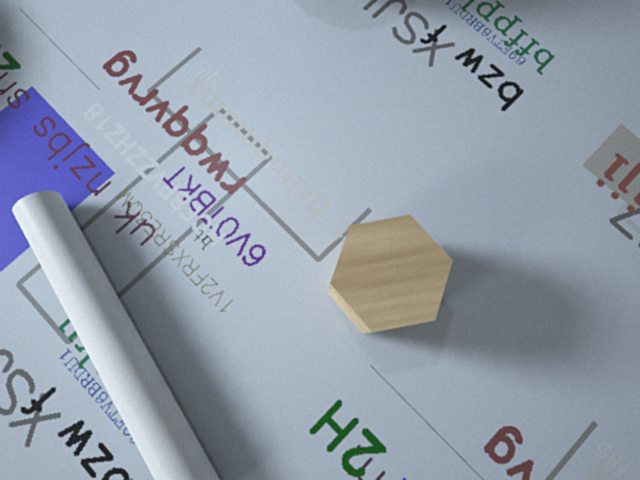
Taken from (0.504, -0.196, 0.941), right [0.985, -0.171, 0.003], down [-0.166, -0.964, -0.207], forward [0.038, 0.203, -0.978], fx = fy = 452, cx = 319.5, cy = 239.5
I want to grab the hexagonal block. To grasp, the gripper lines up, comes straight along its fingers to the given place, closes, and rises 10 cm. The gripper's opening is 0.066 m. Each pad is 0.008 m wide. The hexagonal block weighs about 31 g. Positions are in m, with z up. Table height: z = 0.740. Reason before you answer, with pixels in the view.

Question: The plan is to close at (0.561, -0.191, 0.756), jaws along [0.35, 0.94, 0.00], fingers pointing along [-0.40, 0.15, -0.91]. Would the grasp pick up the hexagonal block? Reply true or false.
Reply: Open fingertips: (445, 382) and (465, 221)
Their height above the table: 0.016 m
Way in: clear.
Between the pads: nothing. They close 0.006 m to the side of it.
Answer: false
